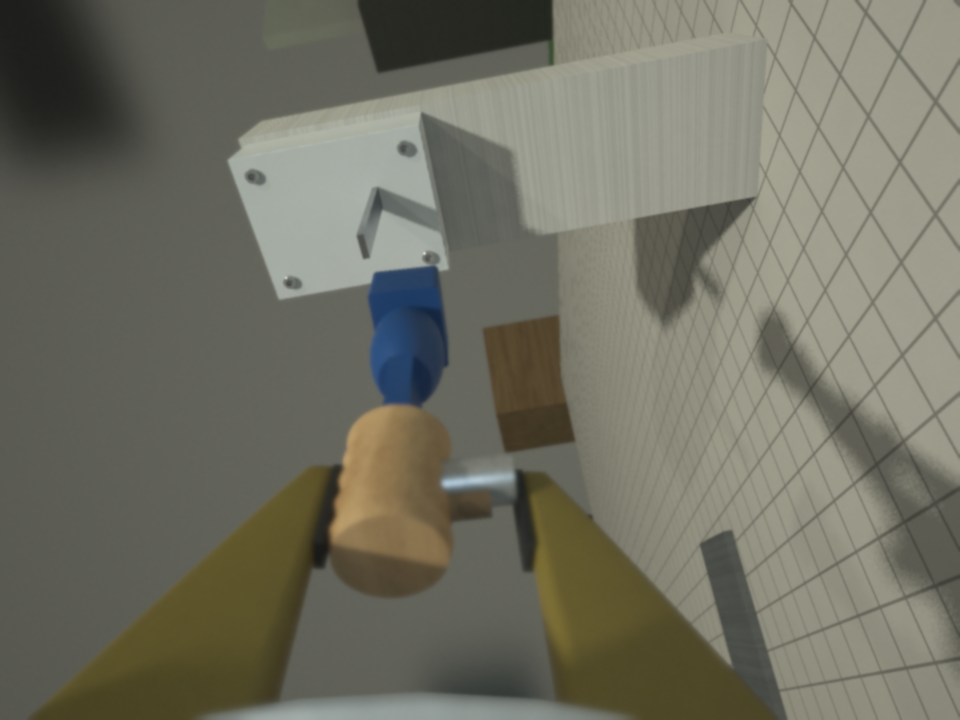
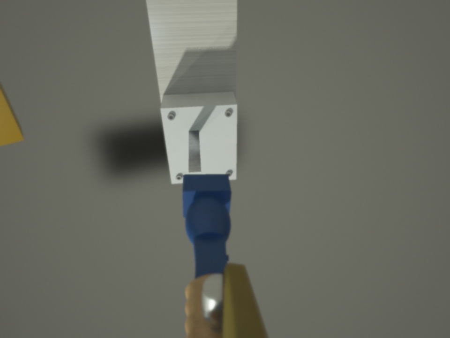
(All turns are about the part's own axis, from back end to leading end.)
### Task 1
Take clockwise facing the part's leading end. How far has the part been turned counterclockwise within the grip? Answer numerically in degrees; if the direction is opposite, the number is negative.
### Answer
-9.6
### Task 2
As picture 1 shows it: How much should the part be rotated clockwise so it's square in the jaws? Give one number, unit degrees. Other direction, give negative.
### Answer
9.6
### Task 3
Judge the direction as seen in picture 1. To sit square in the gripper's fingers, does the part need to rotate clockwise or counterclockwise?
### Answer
clockwise
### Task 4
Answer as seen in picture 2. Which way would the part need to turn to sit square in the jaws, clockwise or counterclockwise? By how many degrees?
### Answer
9.6° clockwise
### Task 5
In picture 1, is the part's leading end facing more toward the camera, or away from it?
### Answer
away
